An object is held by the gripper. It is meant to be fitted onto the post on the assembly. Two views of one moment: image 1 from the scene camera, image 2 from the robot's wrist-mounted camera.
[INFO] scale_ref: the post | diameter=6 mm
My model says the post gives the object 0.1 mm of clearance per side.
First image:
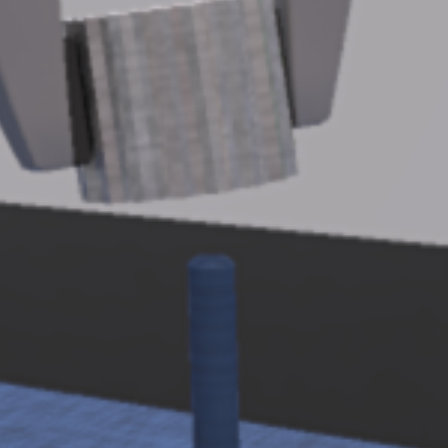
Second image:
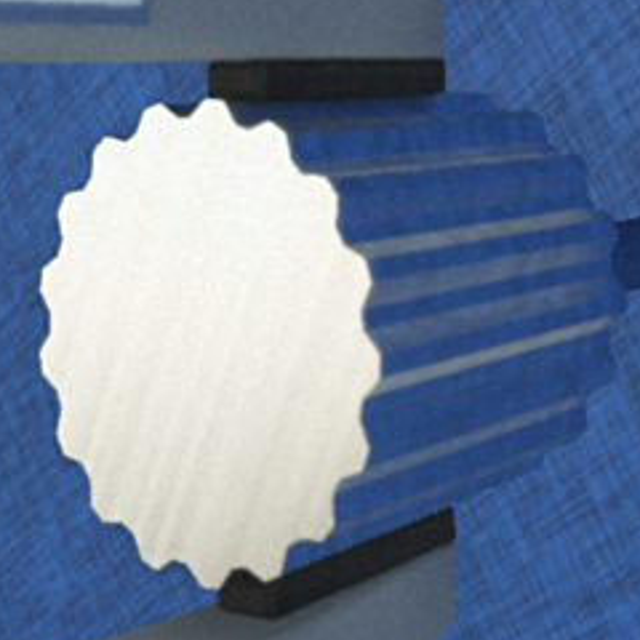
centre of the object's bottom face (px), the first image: (189, 186)
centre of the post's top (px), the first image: (210, 258)
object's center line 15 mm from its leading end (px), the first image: (172, 71)
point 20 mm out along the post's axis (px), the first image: (205, 104)
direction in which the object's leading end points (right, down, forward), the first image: [0.14, 0.99, -0.05]
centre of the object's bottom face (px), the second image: (466, 285)
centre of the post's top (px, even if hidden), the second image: (533, 279)
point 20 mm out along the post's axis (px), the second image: (319, 333)
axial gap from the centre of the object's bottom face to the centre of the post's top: 9.1 mm
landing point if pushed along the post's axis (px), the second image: (555, 263)
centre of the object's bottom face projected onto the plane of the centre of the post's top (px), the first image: (191, 256)
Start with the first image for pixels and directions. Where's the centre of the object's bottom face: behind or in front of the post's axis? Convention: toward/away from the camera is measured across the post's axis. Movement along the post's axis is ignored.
behind
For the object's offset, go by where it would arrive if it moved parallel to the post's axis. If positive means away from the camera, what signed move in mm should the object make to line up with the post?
-1.5 mm
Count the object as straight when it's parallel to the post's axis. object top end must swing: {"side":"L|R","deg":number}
{"side":"R","deg":6.4}
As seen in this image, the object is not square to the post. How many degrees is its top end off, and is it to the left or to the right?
6.4 degrees, to the left
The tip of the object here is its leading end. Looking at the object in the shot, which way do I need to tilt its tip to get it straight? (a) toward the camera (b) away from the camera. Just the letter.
b
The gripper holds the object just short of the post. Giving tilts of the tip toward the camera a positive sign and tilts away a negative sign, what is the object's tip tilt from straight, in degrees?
+5.0°
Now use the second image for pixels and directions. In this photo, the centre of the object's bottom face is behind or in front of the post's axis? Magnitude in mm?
2.8 mm in front
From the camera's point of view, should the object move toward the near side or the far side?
Toward the far side.
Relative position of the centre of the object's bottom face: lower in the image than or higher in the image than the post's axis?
higher
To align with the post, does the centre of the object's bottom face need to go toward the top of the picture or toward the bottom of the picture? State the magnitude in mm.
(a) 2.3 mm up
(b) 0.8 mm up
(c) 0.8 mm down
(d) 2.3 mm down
c
